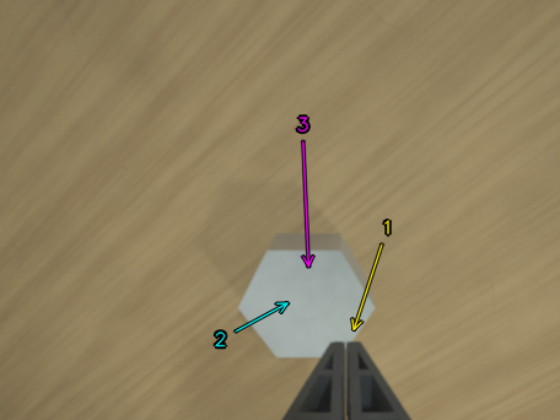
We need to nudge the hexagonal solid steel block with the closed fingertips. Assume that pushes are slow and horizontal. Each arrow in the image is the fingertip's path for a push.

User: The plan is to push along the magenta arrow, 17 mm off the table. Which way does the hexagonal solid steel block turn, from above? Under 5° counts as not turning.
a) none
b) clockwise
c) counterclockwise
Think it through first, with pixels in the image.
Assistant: The push goes from [303, 141] to [308, 266].
In the image, it goes mostly down.
The center of mass is at [308, 295]. Projected to the push's height, it's at [307, 299].
The push's line passes through the center of mass.
Pushing down, through the center of mass, slides it with almost no turn.
Answer: a
